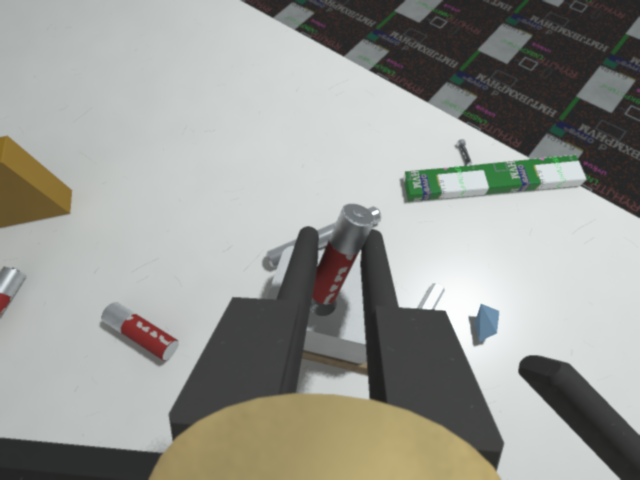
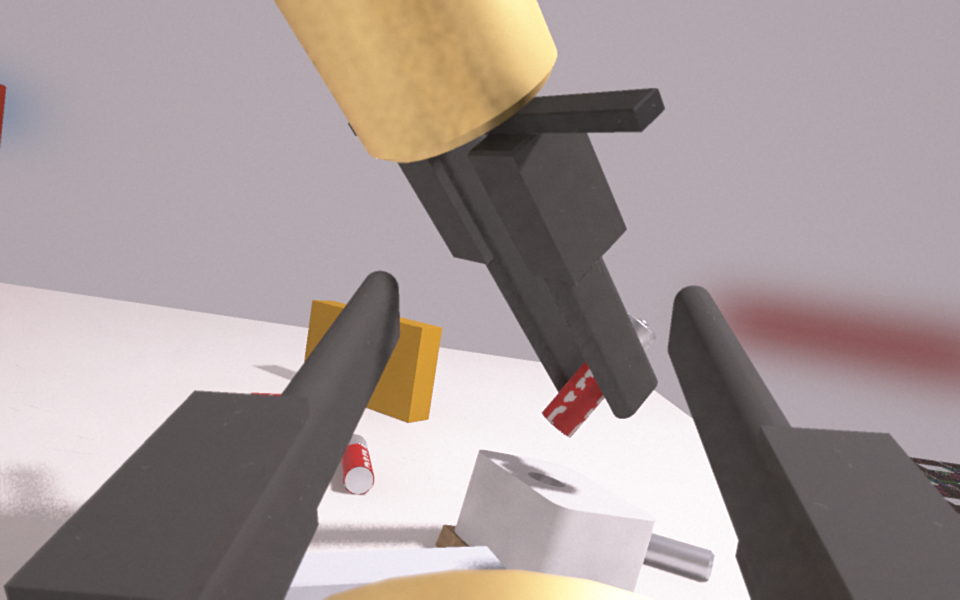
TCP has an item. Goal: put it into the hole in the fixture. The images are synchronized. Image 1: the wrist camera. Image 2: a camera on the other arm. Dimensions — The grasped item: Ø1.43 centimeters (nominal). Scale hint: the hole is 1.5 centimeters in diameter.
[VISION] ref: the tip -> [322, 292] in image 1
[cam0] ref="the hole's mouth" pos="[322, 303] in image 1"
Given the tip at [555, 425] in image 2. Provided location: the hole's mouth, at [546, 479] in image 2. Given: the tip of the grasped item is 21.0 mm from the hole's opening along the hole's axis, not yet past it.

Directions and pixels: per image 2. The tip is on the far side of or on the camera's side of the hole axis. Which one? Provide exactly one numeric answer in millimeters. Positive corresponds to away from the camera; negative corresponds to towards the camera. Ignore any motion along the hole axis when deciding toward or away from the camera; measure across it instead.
-3.4
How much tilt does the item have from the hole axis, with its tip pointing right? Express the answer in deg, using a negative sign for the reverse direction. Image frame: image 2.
-23
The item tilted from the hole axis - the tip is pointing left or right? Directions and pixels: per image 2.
Left
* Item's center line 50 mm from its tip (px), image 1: [358, 213]
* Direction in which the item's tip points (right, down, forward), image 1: [-0.27, 0.72, 0.63]
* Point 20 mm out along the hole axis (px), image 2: [561, 429]
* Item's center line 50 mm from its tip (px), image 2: [642, 324]
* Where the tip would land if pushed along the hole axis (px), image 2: [539, 479]
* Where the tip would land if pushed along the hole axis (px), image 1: [322, 310]
